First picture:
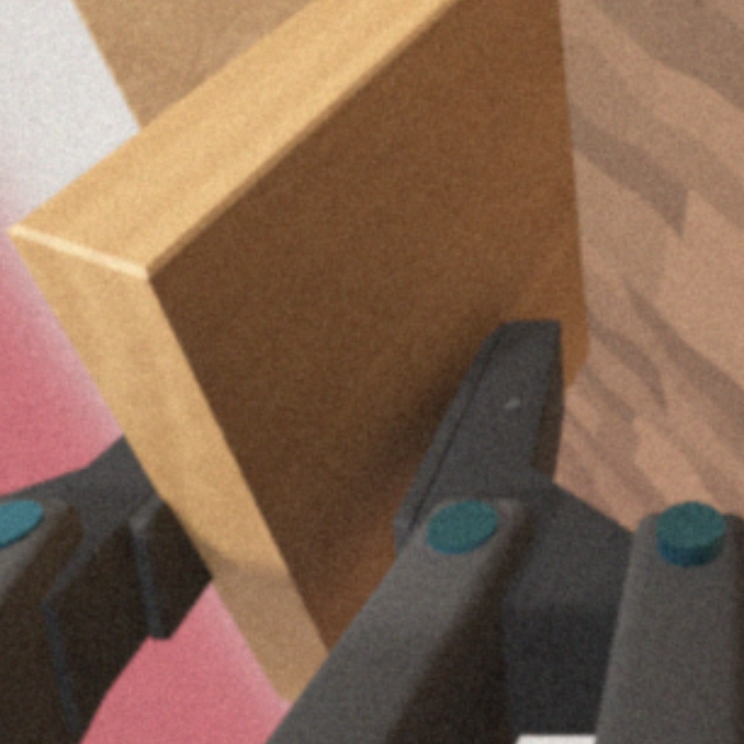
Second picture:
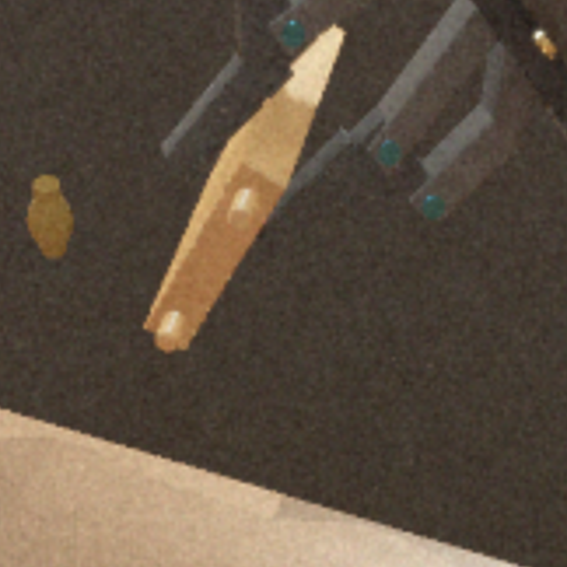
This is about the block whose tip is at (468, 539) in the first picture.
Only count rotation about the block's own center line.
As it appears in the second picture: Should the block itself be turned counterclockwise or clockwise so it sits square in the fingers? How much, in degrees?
Clockwise, 19°
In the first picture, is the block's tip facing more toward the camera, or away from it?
Away
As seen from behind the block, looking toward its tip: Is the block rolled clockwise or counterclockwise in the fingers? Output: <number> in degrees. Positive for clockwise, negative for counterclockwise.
19
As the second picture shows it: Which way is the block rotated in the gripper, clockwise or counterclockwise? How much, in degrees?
Counterclockwise, 19°
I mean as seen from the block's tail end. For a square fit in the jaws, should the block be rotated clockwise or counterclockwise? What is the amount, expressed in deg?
Counterclockwise, 19°
